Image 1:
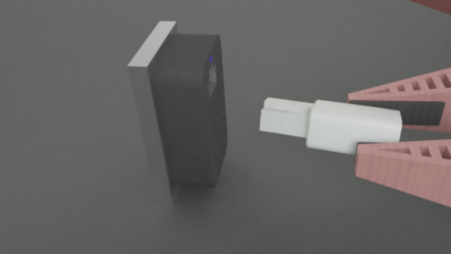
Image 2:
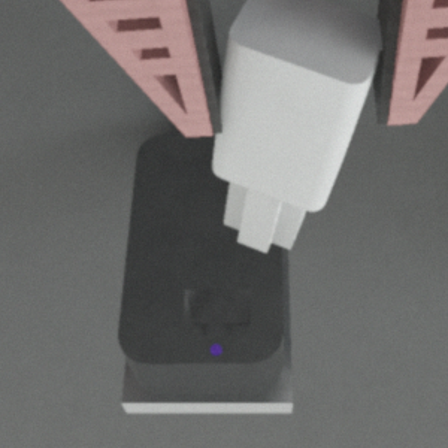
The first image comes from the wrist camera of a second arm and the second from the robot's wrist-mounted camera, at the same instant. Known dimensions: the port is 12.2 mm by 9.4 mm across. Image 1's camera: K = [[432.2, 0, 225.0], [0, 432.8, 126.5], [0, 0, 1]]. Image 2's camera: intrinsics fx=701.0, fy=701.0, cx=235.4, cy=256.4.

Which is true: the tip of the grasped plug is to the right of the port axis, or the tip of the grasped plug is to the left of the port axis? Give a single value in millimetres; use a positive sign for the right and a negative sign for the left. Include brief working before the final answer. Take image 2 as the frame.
Leading end at (263, 222), port at (217, 306)
Gap along the axis ≈ 18.5 mm
Pushed straight in, it lands at (264, 275)
Its miss has a component of 50.0 px to the right
Scale that way ≈ 5.4 px/mm
Offset = 50.0 / 5.4 = 9.3 mm
Answer: 9.3
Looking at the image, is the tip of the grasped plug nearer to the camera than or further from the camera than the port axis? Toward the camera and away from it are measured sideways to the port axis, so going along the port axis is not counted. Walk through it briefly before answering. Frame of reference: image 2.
Image 2: leading end at (263, 222), port at (217, 306)
Image 1: leading end at (264, 115), port at (212, 82)
Let g be the gap along the axis, d the offset away from image 2's camera, and s the offset to the right in image 2
s ≈ 9.3 mm
In image 2 it looks 12.5 mm out along the axis: 0.44 g + 0.89 d - 0.07 s = 12.5
In image 1 it looks 17.2 mm out along the axis: 0.98 g + 0.13 d - 0.17 s = 17.2
Solving: g = 18.4 mm, d = 5.7 mm
Answer: Further
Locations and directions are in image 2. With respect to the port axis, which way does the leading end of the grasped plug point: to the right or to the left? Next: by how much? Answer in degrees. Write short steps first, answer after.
Leading end at (263, 222)
30 mm back along its center line: (294, 94)
If it were straight, that would be at (260, 94)
The difference has a component of 33.7 px to the right
At about 7.84 px/mm, that's 33.7 / 7.84 = 4.3 mm
Its rear end leans asin(4.3 / 30) = 8° that way, so its leading end points to the left
Answer: Left, 8°
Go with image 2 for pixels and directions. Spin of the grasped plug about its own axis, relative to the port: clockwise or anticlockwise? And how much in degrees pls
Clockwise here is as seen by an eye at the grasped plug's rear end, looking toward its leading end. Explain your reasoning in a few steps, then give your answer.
Across its leading end, its midline runs from (231, 209) to (296, 234)
Matched to the port, that would run from (228, 219) to (298, 224)
So it's rolled about 21° clockwise
Answer: Clockwise, 21°
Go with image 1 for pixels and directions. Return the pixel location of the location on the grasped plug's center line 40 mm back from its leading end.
(396, 134)
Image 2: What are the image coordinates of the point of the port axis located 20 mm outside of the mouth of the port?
(208, 251)
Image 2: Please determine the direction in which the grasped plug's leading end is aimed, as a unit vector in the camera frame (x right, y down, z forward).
[-0.10, 0.50, 0.86]
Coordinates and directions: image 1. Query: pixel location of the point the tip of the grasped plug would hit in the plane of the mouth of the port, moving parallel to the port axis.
(208, 112)
